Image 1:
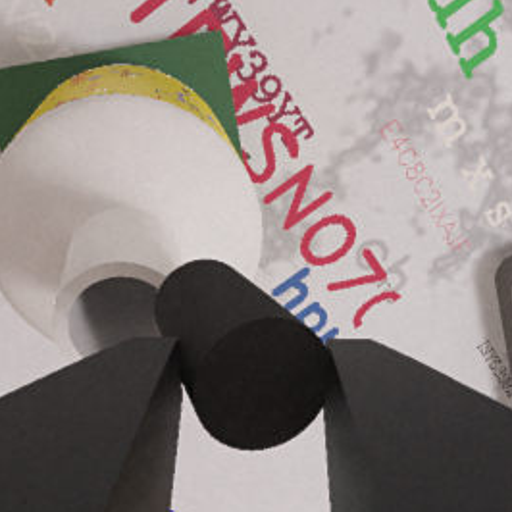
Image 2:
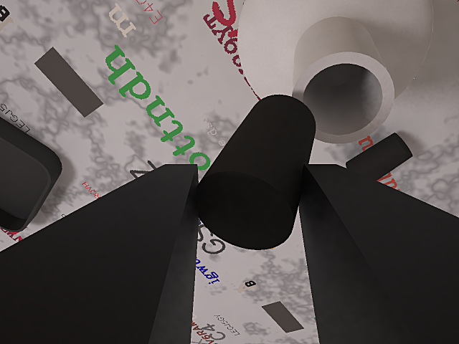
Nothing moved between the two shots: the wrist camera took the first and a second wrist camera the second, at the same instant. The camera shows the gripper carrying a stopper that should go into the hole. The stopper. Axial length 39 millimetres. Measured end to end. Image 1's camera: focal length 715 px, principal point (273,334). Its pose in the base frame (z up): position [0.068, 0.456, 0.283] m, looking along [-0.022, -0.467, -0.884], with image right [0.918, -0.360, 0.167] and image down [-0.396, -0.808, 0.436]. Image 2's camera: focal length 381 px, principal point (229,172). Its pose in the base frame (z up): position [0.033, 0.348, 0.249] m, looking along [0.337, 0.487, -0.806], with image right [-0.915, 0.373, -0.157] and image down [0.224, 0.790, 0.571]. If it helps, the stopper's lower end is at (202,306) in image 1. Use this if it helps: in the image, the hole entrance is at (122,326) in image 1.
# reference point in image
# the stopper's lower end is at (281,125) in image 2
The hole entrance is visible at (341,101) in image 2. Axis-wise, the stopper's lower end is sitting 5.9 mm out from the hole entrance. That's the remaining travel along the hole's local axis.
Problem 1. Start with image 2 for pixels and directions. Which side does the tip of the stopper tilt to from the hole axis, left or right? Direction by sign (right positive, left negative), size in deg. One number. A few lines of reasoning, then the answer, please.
Tip at (281,125)
30 mm back along its center line: (252,189)
If it were straight, that would be at (275,186)
The difference has a component of 23.6 px left
At about 4.25 px/mm, that's 23.6 / 4.25 = 5.6 mm
Its rear end leans asin(5.6 / 30) = 11° that way, so its tip points right
Final answer: 11

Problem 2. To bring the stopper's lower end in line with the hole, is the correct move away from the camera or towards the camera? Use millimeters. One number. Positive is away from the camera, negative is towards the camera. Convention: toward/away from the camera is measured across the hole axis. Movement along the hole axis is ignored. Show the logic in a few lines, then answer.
Image 2: tip at (281,125), hole at (341,101)
Image 1: tip at (202,306), hole at (122,326)
Let g be the gap along the axis, d the offset away from image 2's camera, and s the offset to the right in image 2
s ≈ -17.4 mm
In image 2 it looks 3.0 mm out along the axis: 0.43 g + 0.89 d + 0.16 s = 3.0
In image 1 it looks -4.8 mm out along the axis: 0.43 g - 0.87 d + 0.24 s = -4.8
Solving: g = 5.9 mm, d = 3.6 mm
Final answer: -3.6

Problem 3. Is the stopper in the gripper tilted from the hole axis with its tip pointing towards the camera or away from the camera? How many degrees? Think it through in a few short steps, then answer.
Tip at (281,125)
30 mm back along its center line: (252,189)
If it were straight, that would be at (275,186)
The difference has a component of 3.3 px away from the camera
At about 3.43 px/mm, that's 3.3 / 3.43 = 1.0 mm
Its rear end leans asin(1.0 / 30) = 2° that way, so its tip points towards the camera
Final answer: 2 degrees towards

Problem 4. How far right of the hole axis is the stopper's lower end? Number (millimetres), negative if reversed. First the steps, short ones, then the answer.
Tip at (281,125), hole at (341,101)
Gap along the axis ≈ 5.9 mm
Pushed straight in, it lands at (282,116)
Its miss has a component of 59.4 px left
Scale that way ≈ 3.42 px/mm
Offset = 59.4 / 3.42 = 17.4 mm
Final answer: -17.4

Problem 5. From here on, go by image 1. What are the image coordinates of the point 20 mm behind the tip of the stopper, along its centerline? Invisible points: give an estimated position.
(231,342)

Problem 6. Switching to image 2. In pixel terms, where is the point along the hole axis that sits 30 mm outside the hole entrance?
(351,156)

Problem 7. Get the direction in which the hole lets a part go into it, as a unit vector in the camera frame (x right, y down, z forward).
[0.16, -0.57, 0.81]

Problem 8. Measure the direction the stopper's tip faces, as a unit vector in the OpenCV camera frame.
[0.33, -0.59, 0.73]

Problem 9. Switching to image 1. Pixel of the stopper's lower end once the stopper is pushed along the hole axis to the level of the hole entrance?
(200,294)

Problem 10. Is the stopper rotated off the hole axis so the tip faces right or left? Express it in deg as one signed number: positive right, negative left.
-10

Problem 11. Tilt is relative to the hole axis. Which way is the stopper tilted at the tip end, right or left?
Left
